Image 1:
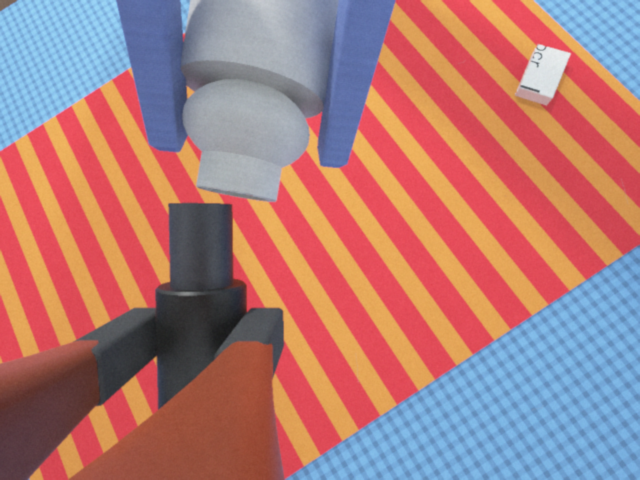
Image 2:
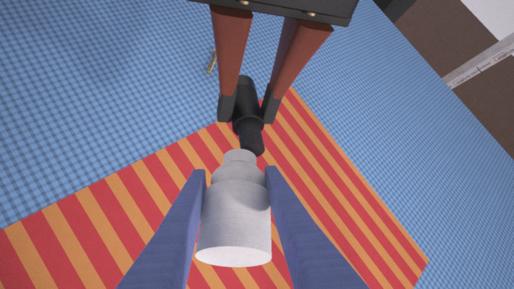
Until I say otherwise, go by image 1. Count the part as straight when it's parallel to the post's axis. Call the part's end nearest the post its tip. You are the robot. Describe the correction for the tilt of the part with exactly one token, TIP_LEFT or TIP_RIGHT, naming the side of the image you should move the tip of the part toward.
TIP_RIGHT
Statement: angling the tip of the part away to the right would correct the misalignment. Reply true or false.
true
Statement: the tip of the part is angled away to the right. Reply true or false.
false
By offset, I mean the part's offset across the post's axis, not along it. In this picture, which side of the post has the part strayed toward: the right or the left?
It has strayed toward the right.
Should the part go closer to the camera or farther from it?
Closer
